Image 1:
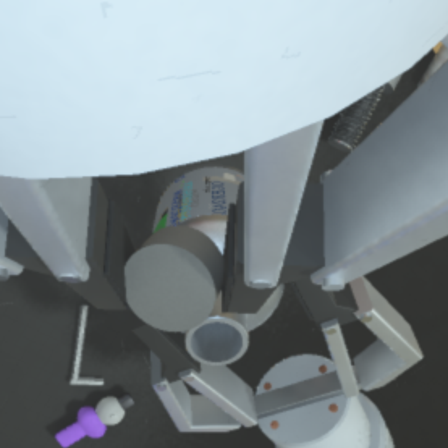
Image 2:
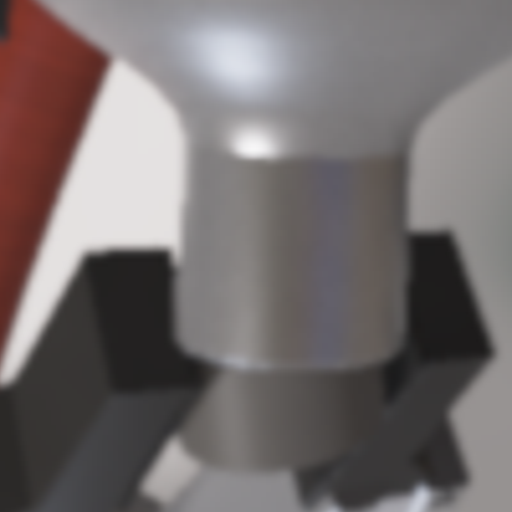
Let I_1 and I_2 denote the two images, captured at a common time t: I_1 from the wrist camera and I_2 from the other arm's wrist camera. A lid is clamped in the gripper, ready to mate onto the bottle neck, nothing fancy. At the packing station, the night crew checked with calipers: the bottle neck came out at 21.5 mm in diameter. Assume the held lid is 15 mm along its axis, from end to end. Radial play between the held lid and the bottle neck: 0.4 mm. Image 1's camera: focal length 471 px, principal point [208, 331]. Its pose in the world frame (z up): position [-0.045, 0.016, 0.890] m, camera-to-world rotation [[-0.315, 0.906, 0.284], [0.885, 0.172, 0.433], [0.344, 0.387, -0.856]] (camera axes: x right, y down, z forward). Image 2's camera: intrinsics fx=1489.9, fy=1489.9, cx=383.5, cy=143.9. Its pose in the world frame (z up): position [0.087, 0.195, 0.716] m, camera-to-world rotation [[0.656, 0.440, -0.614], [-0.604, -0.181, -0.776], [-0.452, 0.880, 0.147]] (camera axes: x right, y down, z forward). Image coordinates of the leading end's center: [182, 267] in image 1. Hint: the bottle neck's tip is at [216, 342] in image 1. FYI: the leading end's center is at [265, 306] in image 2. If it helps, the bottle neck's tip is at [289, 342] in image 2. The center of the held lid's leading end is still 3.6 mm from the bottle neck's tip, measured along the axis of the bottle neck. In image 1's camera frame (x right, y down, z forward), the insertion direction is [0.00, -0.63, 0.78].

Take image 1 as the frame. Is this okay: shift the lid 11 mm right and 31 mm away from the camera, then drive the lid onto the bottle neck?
Not yet. Tilt the lid's rear end 13° right and 7° away from the camera, pivoting on its leading end. Then make that move, and slide it straight on.
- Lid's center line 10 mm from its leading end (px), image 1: [172, 282]
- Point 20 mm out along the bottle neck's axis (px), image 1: [217, 385]
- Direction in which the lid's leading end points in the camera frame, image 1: [0.22, -0.51, 0.83]
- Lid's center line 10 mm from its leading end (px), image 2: [276, 383]
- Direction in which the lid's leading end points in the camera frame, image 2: [-0.10, -0.95, -0.30]
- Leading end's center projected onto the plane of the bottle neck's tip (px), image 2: [267, 276]
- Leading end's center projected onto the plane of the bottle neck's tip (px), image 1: [183, 261]

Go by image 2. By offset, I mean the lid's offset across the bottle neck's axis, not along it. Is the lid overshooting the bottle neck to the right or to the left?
left

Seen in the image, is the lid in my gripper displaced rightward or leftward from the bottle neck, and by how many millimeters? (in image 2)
Leftward, 3 mm
